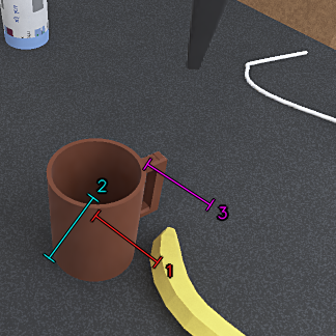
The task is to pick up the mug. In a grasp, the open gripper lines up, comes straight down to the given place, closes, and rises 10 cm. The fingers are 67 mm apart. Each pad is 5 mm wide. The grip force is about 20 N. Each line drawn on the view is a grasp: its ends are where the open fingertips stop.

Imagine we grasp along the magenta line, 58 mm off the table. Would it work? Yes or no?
No
